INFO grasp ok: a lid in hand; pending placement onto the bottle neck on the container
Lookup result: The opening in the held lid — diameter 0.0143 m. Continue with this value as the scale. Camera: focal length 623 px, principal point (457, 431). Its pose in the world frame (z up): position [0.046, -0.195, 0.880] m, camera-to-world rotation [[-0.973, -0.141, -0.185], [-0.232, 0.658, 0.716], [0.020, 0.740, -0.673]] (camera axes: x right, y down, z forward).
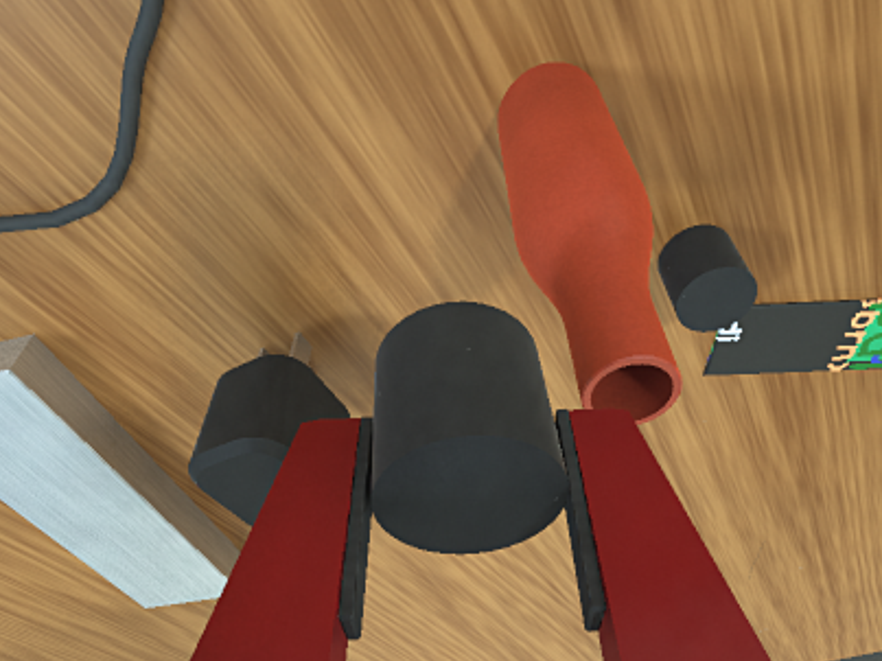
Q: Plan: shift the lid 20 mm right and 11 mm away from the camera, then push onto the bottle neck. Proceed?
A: No. Swing the lid's back end 2.7° left, pivoting on its leading end. Then make that move, and push it straight on.

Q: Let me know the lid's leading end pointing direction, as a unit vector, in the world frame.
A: [0.05, 0.01, -1.00]

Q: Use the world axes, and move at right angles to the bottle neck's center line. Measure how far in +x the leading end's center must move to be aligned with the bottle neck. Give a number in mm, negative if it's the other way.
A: -23

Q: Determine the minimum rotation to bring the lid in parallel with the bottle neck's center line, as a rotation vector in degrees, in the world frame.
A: [-1, 3, 0]
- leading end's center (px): (456, 367)
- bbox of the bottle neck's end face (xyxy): [581, 356, 682, 428]
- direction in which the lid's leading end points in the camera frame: [-0.07, -0.74, 0.67]
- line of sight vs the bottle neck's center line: 46.9°
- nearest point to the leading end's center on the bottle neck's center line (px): (634, 404)
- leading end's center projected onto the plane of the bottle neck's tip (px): (456, 357)
